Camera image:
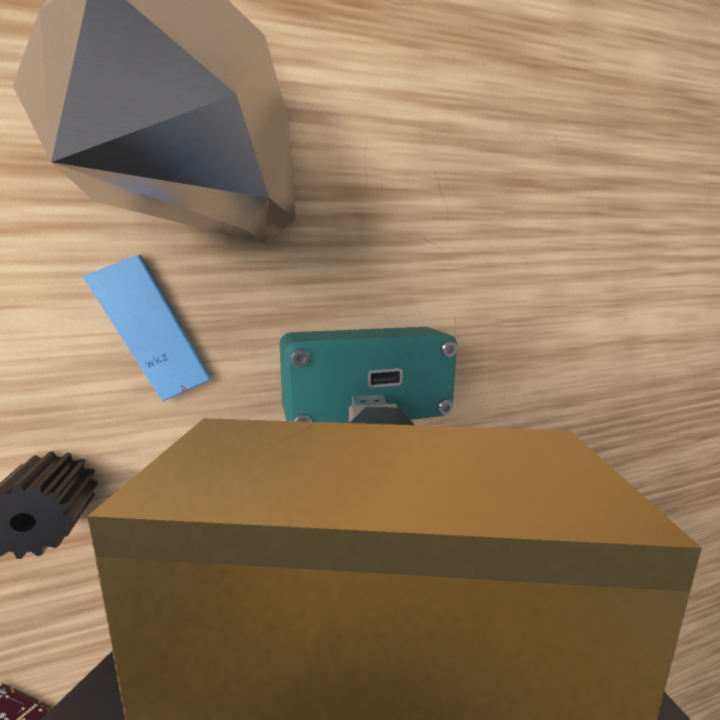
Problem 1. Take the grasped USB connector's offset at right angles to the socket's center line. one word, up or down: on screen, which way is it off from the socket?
down
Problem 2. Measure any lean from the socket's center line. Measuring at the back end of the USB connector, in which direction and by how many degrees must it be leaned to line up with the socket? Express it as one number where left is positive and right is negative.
-9°
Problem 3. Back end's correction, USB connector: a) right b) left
a
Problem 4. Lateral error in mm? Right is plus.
-9 mm
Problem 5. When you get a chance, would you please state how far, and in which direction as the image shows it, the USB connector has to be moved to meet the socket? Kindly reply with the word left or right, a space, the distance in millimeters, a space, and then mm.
right 9 mm
